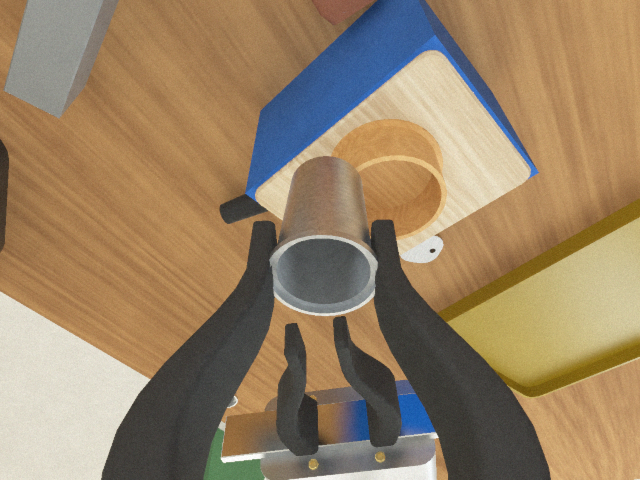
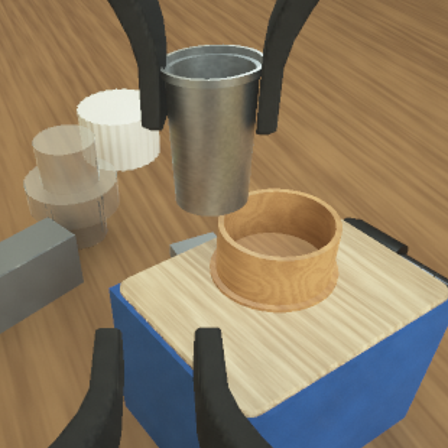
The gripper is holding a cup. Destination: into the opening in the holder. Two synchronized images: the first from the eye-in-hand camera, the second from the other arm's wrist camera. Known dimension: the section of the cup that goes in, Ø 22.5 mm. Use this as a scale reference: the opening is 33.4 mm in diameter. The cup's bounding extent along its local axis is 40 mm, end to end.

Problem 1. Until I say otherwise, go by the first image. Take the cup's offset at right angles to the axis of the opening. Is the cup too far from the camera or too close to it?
Too close to the camera, by 11 mm.
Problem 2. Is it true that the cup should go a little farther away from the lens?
Yes
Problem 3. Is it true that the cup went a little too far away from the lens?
No
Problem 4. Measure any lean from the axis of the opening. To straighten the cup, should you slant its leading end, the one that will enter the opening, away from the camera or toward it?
toward
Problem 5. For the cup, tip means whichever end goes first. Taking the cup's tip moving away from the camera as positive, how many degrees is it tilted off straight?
3.6°
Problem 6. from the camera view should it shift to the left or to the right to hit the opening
to the right
